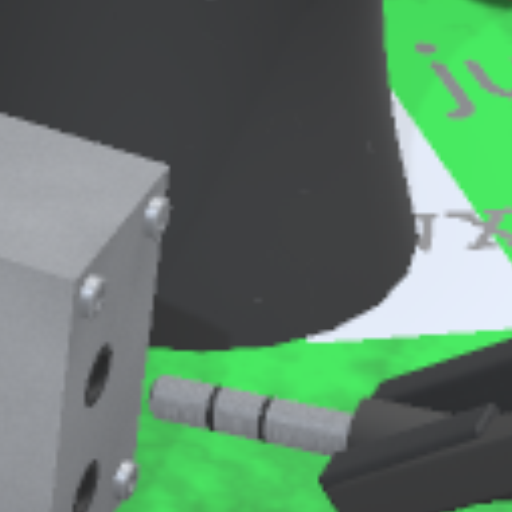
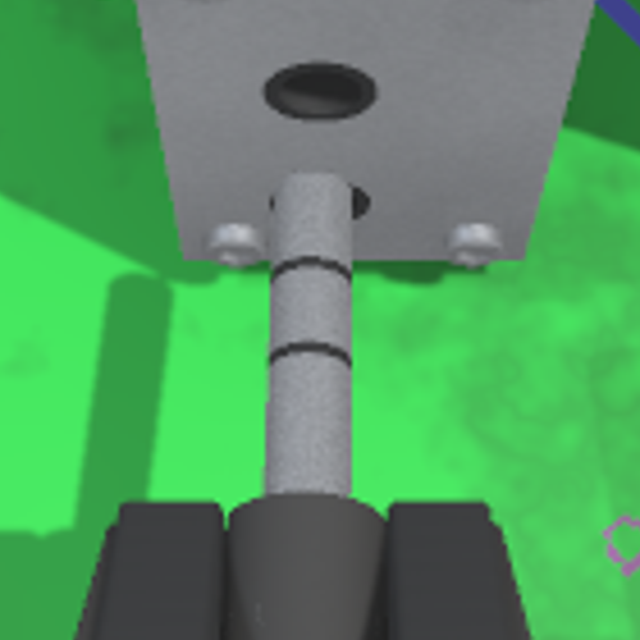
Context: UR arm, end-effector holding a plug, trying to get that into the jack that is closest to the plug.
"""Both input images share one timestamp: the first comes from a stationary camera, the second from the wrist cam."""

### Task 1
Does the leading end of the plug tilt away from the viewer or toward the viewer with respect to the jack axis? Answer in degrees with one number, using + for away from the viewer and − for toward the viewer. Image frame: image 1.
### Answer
6
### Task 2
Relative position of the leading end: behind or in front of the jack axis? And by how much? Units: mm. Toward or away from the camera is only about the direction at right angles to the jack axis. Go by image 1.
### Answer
in front, 0.6 mm
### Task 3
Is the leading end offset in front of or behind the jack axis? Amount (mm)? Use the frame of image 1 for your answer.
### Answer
in front, 0.6 mm
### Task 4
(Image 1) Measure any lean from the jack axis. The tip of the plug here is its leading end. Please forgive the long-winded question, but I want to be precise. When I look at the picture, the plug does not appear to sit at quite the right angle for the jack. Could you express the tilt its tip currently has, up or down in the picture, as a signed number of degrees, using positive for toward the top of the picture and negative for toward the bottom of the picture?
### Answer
-7°
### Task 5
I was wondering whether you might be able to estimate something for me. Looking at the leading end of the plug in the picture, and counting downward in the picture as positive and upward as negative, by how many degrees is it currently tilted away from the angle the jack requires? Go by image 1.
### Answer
+7°
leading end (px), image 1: (154, 395)
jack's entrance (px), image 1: (98, 375)
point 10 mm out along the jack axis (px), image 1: (164, 398)
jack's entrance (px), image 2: (320, 92)
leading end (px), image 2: (313, 184)
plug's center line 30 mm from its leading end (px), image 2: (306, 526)
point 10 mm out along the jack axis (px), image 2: (320, 201)
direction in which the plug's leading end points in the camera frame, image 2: [0.02, -0.87, 0.50]
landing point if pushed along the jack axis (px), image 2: (313, 90)
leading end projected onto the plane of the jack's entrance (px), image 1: (97, 375)
